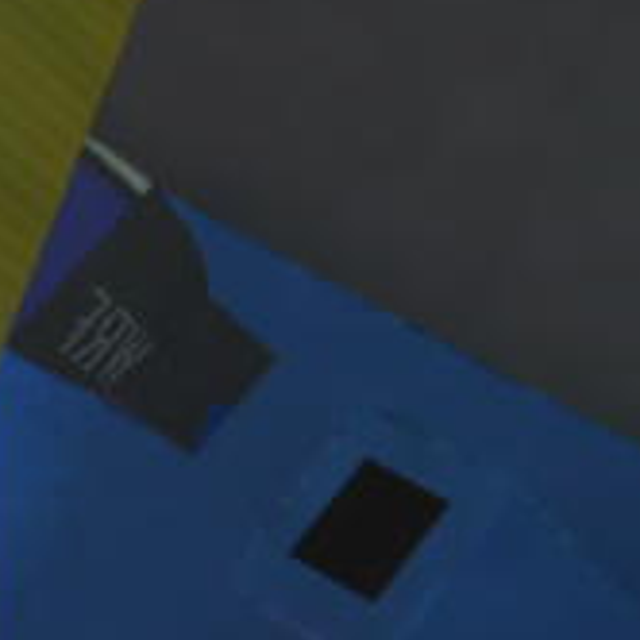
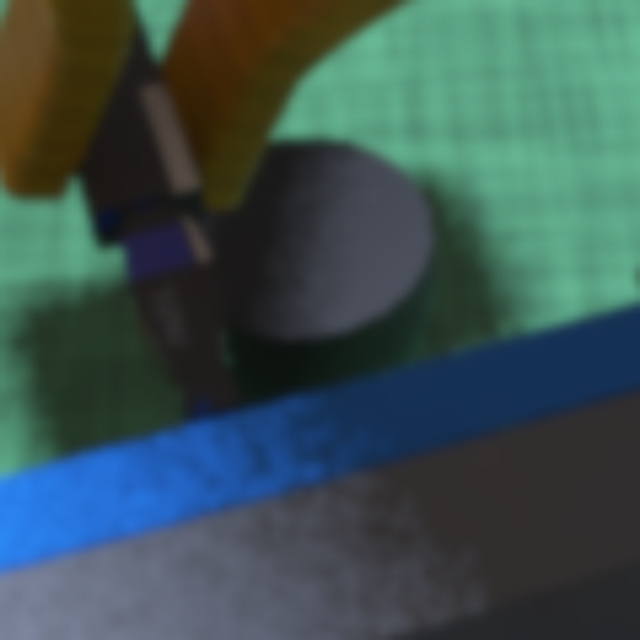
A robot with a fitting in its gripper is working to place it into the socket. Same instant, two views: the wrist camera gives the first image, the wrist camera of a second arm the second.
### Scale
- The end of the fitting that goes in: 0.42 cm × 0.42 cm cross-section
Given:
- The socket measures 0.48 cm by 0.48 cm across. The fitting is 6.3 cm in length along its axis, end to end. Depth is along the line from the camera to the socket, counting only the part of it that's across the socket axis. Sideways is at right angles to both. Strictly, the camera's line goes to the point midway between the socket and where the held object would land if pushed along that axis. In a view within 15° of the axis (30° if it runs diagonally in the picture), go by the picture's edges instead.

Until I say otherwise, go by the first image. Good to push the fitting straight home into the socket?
Yes. It's lined up and straight, so push it straight in.
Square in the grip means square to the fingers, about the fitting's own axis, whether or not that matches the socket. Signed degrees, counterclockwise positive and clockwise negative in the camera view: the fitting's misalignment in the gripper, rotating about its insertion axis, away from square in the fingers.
-25.6°
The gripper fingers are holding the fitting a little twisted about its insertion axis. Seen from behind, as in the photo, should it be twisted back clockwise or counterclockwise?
Counterclockwise
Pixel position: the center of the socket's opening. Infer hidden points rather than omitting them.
[369, 528]
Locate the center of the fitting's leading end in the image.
[195, 384]
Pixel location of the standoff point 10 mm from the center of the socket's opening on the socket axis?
[271, 445]
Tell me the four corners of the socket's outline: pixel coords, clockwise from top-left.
[366, 455], [451, 503], [373, 604], [286, 554]
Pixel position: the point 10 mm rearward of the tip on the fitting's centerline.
[62, 271]
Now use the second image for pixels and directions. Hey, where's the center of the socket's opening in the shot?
[278, 597]
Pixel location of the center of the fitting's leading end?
[217, 425]
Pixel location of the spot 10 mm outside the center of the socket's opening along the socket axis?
[241, 488]
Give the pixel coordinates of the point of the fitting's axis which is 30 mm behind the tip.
[130, 160]
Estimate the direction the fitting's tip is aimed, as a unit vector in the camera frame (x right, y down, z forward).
[0.32, 0.75, -0.57]
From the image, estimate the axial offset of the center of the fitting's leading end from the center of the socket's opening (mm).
16 mm
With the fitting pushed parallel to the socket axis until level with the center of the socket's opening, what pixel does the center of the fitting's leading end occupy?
[275, 598]
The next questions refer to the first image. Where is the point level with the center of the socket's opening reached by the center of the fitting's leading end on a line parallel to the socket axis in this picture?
[364, 527]
